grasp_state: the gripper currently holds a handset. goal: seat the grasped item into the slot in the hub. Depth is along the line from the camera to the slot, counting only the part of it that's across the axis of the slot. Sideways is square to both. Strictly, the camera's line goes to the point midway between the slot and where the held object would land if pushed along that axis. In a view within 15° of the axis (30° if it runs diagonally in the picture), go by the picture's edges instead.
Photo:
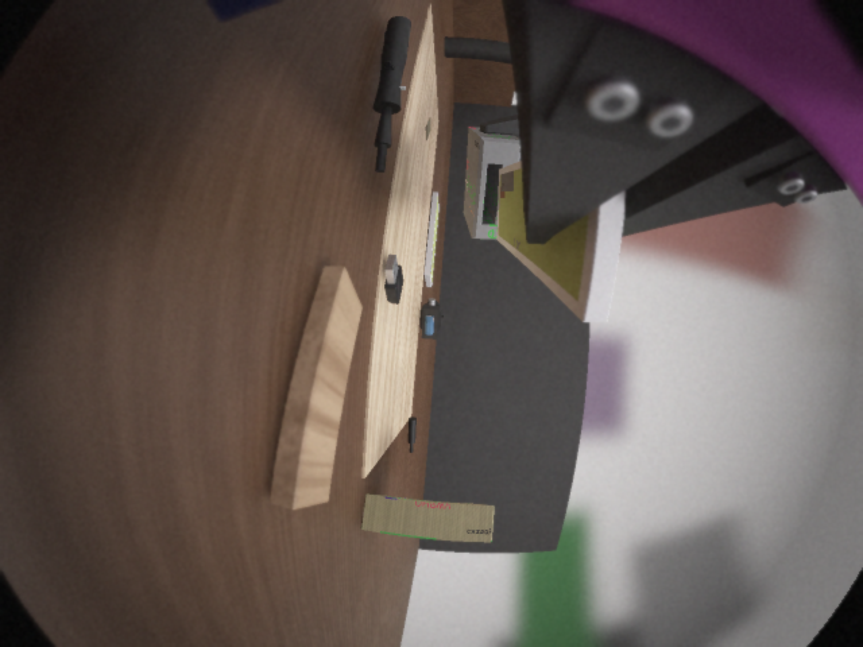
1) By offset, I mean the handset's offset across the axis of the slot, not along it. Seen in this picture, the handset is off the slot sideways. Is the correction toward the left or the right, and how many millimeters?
Toward the left, 3.6 mm
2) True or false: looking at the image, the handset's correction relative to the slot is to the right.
False
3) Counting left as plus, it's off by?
-3.6 mm
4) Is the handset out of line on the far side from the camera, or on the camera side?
On the camera side, 5.2 mm.
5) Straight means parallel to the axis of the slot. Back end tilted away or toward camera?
toward
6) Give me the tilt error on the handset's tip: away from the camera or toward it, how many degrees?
Away from the camera, 19°
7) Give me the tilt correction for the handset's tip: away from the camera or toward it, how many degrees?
Toward the camera, 19°
